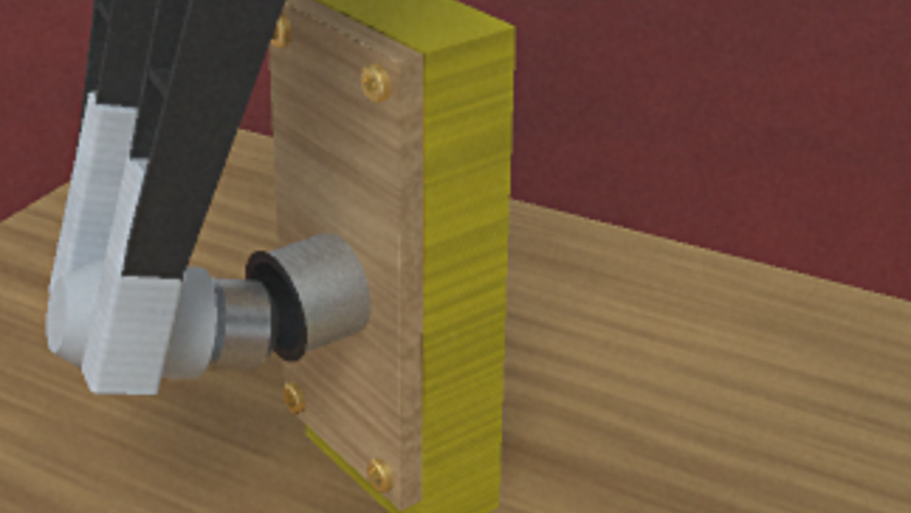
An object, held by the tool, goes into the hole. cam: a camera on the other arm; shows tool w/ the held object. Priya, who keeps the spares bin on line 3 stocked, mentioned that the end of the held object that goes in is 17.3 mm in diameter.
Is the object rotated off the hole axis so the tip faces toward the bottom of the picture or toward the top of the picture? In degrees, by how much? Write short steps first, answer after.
Tip at [265, 326]
30 mm back along its center line: [113, 318]
If it were straight, that would be at [124, 380]
The difference has a component of 61.9 px toward the top of the picture
At about 5.55 px/mm, that's 61.9 / 5.55 = 11.2 mm
Its rear end leans asin(11.2 / 30) = 22° that way, so its tip points toward the bottom of the picture
So: Down, 22 deg

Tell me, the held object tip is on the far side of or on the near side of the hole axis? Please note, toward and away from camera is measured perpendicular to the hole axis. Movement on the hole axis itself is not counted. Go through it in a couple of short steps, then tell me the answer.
Tip at [265, 326], hole at [275, 306]
Gap along the axis ≈ 2.4 mm
Pushed straight in, it lands at [276, 322]
Its miss has a component of 4.5 px to the far side
Scale that way ≈ 2.26 px/mm
Offset = 4.5 / 2.26 = 2.0 mm
So: Far side
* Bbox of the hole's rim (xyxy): [251, 262, 300, 350]
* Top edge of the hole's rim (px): [259, 262]
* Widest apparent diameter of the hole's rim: 94 px
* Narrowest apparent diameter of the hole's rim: 40 px
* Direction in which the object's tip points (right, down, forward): [0.92, 0.10, 0.39]
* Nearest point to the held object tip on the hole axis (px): [264, 310]
